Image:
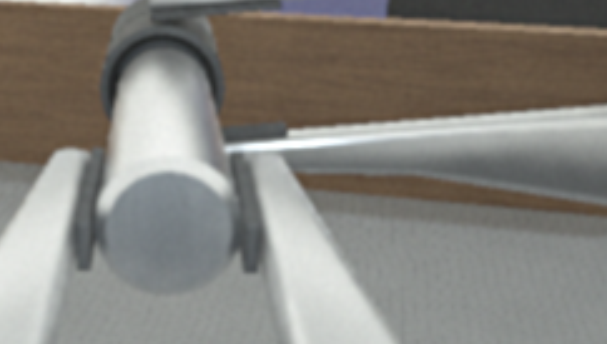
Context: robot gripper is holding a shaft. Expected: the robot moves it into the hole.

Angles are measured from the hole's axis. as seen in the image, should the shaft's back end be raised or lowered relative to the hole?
it should be lowered.
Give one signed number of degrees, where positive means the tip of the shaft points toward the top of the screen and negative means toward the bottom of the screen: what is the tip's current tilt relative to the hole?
-2
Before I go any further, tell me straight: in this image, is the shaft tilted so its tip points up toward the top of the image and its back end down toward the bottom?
No
